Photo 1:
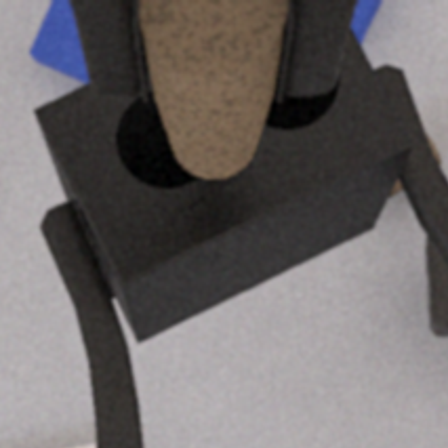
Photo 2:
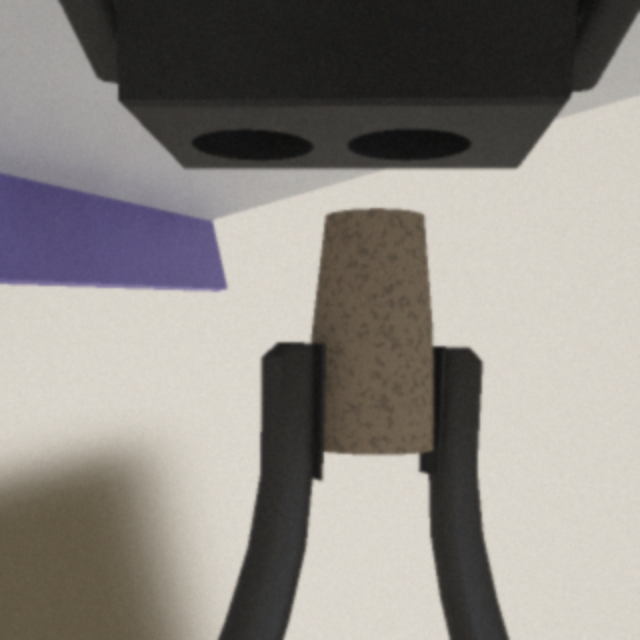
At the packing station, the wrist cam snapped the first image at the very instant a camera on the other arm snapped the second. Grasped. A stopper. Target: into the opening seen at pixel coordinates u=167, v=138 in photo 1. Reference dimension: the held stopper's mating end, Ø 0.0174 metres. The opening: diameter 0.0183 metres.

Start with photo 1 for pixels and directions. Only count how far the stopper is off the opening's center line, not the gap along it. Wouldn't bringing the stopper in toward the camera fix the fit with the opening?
No
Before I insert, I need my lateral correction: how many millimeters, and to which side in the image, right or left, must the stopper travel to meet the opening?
7.8 mm, left
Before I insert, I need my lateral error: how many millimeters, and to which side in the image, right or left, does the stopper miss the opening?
7.8 mm, right
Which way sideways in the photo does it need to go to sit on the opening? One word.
left
